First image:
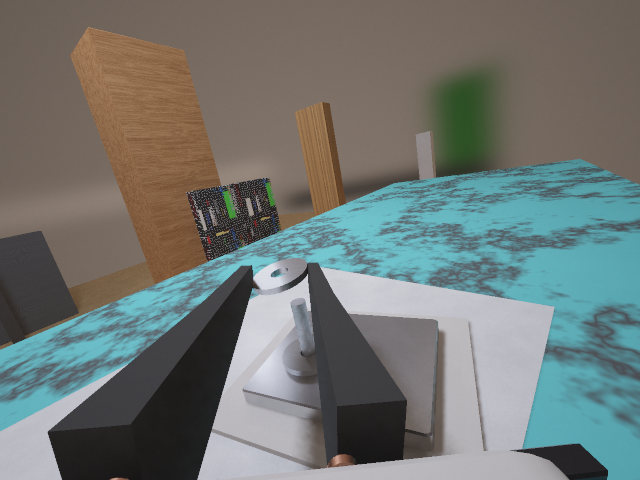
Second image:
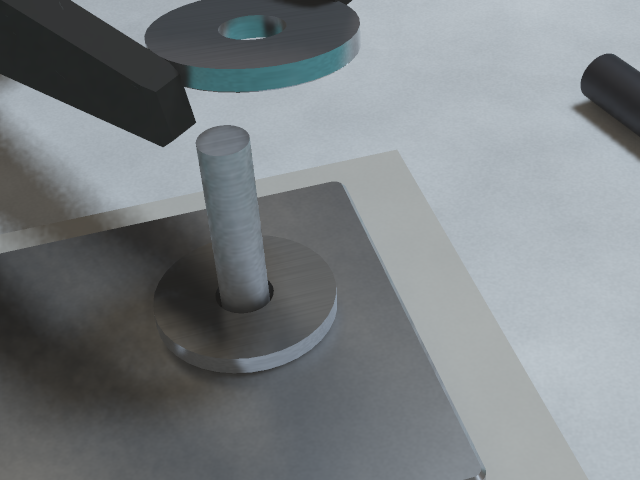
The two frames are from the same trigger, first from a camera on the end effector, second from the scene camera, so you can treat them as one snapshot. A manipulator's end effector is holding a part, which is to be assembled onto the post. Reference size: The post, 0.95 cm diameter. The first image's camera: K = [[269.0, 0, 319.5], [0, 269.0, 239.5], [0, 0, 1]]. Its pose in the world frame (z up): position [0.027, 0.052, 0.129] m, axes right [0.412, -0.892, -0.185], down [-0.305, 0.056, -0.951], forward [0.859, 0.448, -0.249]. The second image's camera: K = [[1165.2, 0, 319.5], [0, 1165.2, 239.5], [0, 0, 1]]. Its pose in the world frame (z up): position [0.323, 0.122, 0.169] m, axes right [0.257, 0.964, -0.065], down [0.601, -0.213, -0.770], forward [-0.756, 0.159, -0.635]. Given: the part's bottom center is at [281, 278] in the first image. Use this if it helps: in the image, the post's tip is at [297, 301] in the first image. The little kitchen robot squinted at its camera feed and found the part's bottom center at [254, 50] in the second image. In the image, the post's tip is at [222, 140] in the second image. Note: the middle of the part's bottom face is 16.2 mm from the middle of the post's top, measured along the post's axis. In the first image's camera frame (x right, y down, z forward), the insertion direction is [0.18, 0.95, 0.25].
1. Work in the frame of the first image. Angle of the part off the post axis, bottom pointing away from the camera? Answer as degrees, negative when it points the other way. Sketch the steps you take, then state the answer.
Bottom at [281, 278]
10 mm back along its center line: [276, 264]
If it were straight, that would be at [277, 263]
The difference has a component of 0.4 px closer to the camera
At about 0.49 px/mm, that's 0.4 / 0.49 = 0.8 mm
Its top leans asin(0.8 / 10) = 5° that way, so its bottom points farther from the camera
Final answer: +5

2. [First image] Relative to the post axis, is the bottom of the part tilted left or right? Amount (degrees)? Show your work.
Bottom at [281, 278]
10 mm back along its center line: [276, 264]
If it were straight, that would be at [277, 263]
The difference has a component of 2.1 px left
At about 1.67 px/mm, that's 2.1 / 1.67 = 1.3 mm
Its top leans asin(1.3 / 10) = 7° that way, so its bottom points right
Final answer: 7° right

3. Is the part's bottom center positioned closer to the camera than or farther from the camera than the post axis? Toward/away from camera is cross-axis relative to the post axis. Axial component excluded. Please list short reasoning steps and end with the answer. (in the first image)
The first image: bottom at [281, 278], post at [297, 301]
The second image: bottom at [254, 50], post at [222, 140]
Let g be the gap along the axis, d the offset away from the first image's camera, and s the offset to the right in the first image
s ≈ -6.4 mm
In the first image it looks 16.3 mm out along the axis: 0.9 g + 0.44 d + 0.01 s = 16.3
In the second image it looks 14.2 mm out along the axis: 0.83 g - 0.41 d - 0.38 s = 14.2
Solving: g = 16.2 mm, d = 4.1 mm
Final answer: farther
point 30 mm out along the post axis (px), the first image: [287, 256]
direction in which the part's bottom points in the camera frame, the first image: [0.28, 0.89, 0.35]
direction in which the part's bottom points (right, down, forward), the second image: [0.06, 0.86, 0.51]
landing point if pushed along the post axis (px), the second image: [263, 130]
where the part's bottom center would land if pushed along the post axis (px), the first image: [287, 301]

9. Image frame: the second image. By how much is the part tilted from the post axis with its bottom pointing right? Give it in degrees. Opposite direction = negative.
-2

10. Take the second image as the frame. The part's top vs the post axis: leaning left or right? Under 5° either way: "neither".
neither

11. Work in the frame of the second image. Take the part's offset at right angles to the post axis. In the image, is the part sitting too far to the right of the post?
Yes
